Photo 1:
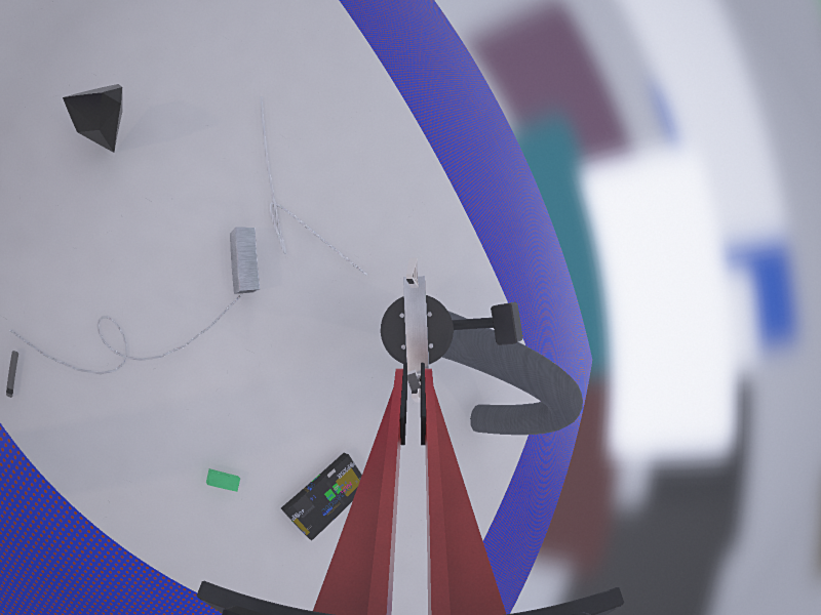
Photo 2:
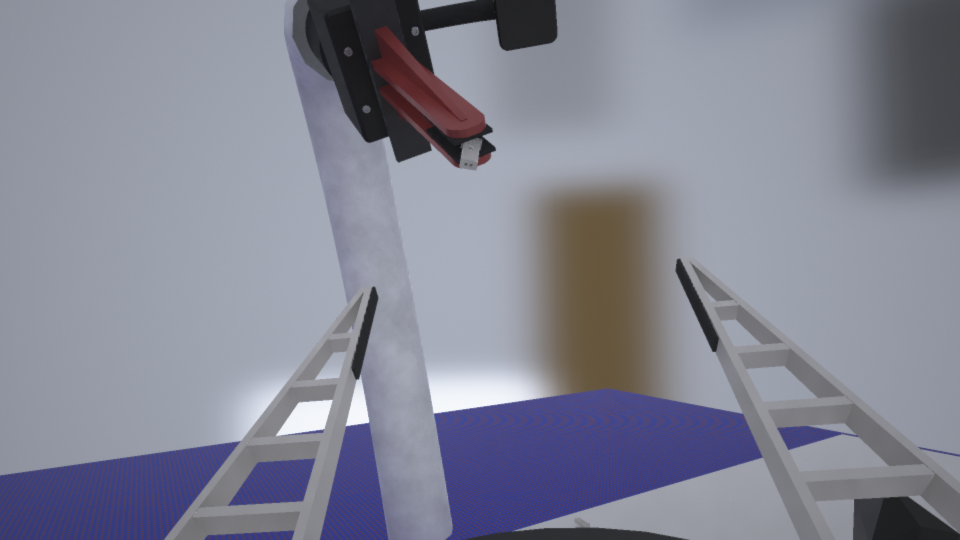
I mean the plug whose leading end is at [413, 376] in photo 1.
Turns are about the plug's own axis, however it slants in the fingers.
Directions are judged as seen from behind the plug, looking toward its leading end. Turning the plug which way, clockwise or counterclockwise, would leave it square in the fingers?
Clockwise
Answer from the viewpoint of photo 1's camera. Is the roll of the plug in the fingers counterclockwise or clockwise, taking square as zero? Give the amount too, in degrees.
20° counterclockwise
